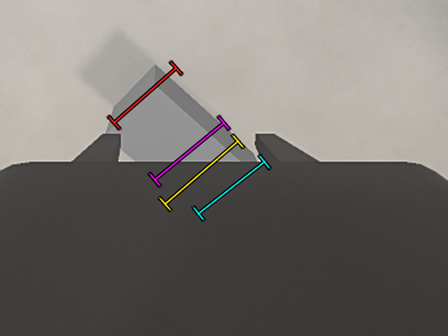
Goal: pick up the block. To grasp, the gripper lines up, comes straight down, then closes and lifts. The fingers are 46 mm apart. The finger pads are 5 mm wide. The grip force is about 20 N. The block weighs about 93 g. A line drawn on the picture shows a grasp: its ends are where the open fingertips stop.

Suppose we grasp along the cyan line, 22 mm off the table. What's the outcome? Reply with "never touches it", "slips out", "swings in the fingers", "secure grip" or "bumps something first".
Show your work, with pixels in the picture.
Open fingertips: [198, 213] and [264, 161]
Way in: clear.
The fingers overlap it by 16 mm from their tips.
Width at the pads: 34 mm
Once gripped, the pads press on it head-on.
Weight: about 93 g
Center of mass: [187, 145], 34 mm horizontally from the middle of where it's gripped
The pads can hold that.
Answer: secure grip
